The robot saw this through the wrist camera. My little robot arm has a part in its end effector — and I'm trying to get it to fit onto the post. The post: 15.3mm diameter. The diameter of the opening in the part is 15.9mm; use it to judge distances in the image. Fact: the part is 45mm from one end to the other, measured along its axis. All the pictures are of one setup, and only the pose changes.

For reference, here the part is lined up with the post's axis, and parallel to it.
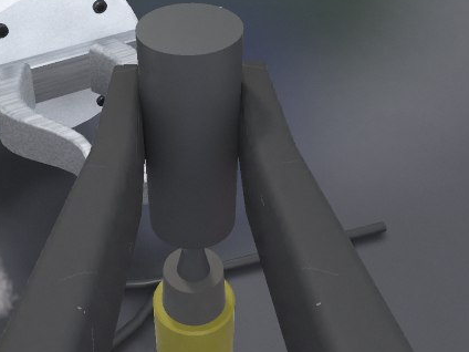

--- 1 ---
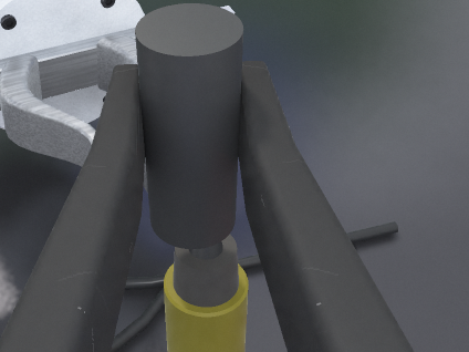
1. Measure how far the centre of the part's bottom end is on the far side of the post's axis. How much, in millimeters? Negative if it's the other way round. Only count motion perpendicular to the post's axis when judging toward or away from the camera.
-0.5
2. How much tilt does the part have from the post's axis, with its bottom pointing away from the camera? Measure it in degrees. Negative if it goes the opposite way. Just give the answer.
+3.5
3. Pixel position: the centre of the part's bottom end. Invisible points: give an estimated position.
(192, 217)

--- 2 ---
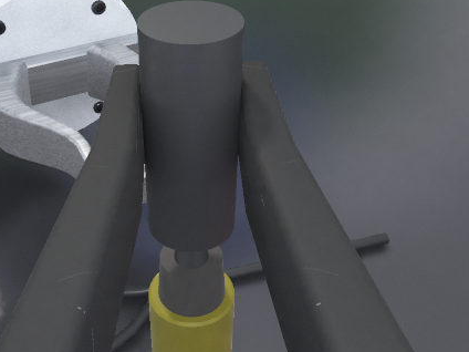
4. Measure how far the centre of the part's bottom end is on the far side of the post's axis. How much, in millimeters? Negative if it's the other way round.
0.0
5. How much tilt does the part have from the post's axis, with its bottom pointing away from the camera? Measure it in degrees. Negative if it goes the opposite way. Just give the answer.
+0.1
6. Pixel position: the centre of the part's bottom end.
(191, 222)

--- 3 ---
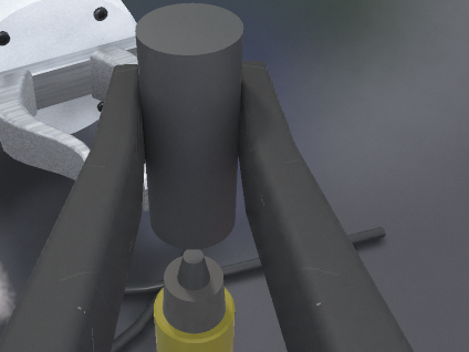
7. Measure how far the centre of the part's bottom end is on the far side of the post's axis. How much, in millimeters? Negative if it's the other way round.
+0.3
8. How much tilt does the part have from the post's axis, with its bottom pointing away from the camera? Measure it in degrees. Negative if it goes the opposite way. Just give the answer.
0.0
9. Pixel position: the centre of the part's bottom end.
(192, 218)

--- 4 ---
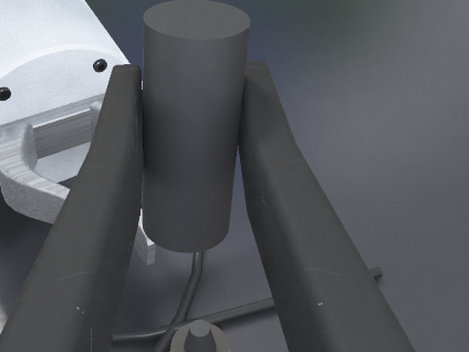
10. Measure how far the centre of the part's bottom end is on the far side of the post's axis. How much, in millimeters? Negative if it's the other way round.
+6.2
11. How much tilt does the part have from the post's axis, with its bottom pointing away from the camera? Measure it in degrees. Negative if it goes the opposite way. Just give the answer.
-5.9
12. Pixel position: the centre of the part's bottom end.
(185, 224)

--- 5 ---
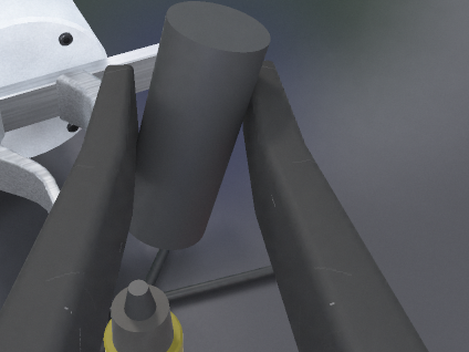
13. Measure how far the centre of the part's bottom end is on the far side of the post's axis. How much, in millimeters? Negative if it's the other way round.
+0.6
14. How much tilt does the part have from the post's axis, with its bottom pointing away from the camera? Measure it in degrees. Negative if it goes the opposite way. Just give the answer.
-1.5
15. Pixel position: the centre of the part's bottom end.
(163, 219)

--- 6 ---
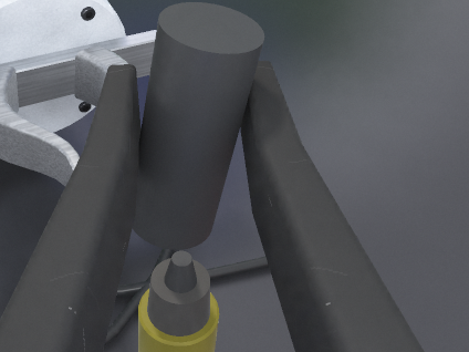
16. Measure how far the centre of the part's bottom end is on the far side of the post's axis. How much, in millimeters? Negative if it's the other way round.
-0.3
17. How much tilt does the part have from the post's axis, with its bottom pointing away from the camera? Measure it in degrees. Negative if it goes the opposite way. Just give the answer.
-1.2
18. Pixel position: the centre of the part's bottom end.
(170, 218)

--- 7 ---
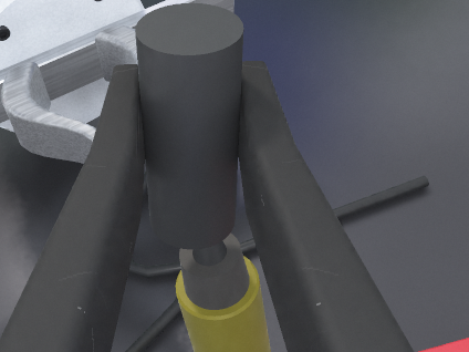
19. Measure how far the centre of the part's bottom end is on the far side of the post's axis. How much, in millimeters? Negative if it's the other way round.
+1.3
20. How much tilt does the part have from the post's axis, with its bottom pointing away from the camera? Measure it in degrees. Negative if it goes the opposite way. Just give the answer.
-0.9
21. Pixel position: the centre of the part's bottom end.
(192, 218)
